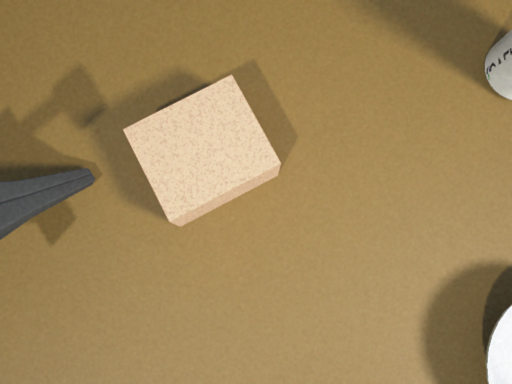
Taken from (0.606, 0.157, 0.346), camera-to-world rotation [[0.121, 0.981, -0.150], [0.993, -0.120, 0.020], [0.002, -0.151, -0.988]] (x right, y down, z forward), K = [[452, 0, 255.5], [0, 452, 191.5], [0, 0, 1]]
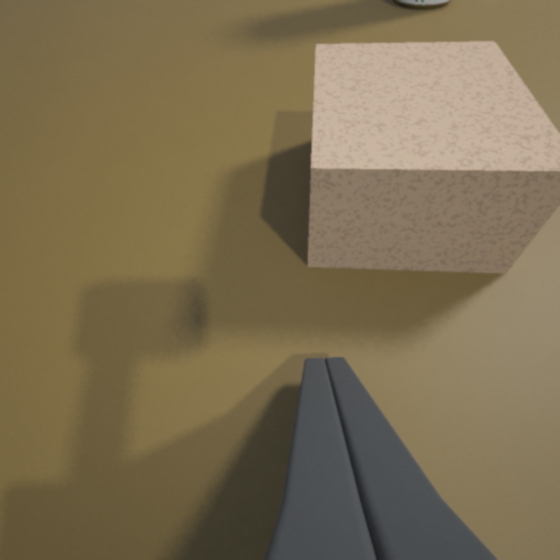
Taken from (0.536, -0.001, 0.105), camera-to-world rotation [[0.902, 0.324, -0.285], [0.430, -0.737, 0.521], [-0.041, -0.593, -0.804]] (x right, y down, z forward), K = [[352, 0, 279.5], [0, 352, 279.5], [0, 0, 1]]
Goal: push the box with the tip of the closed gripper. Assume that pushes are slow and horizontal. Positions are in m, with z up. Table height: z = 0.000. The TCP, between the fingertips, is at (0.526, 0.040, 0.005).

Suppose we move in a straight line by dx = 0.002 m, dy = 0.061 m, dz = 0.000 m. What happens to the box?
It slides along with almost no turn.
